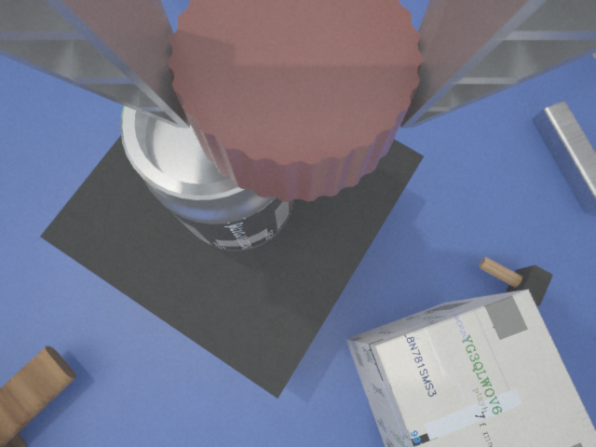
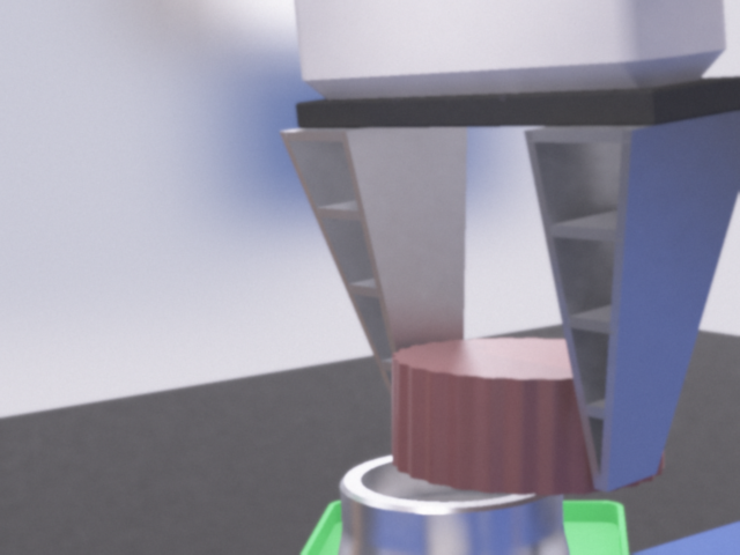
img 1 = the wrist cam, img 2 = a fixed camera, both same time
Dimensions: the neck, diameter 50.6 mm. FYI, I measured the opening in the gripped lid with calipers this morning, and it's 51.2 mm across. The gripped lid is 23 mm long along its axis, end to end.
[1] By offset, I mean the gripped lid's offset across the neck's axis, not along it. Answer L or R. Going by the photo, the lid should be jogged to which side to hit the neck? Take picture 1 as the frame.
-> L

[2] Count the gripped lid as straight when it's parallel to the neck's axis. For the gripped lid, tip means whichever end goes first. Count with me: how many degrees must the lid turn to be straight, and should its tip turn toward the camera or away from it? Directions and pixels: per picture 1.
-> 3 degrees, away from the camera.

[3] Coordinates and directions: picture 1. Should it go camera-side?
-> No.
